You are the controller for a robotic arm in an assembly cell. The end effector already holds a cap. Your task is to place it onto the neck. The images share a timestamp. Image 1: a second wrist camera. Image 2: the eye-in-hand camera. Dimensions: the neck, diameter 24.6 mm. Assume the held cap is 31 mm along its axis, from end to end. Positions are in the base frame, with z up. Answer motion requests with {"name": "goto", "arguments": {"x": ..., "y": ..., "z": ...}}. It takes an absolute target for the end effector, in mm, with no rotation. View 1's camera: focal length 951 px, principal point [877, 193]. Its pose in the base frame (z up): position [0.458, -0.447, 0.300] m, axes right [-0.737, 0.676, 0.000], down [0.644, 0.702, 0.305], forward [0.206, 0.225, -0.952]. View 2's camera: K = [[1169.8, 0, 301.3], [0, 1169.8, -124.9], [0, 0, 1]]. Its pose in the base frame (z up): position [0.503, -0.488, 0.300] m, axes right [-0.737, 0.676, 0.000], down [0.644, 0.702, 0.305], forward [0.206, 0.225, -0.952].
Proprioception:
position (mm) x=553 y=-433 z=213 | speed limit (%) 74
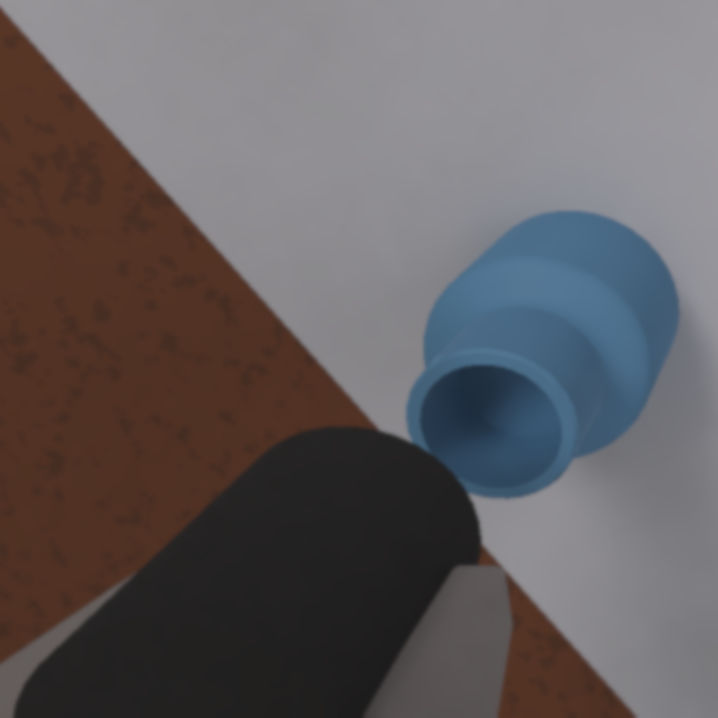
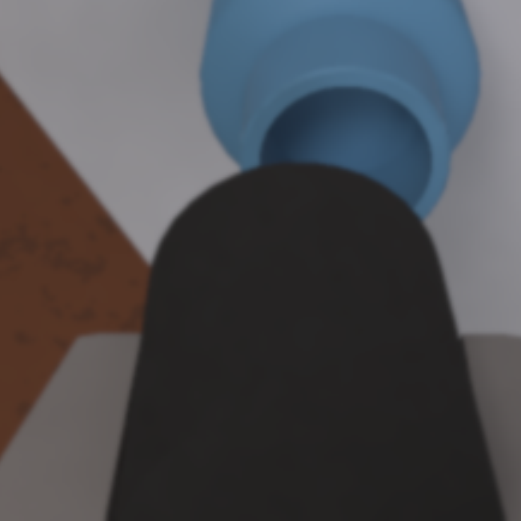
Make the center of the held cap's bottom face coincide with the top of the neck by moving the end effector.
{"name": "goto", "arguments": {"x": 550, "y": -428, "z": 188}}

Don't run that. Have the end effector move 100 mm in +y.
{"name": "goto", "arguments": {"x": 553, "y": -333, "z": 213}}
